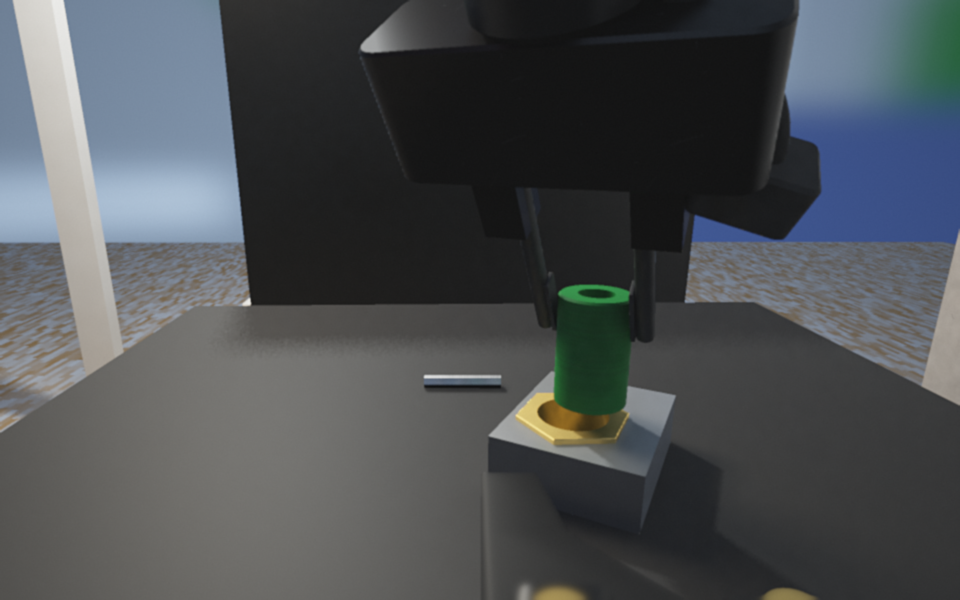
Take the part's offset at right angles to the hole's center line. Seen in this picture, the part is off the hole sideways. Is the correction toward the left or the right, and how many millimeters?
Toward the left, 8 mm
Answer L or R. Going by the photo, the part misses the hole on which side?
R
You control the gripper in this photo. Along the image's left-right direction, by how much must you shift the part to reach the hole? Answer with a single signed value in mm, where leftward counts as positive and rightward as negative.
+8 mm
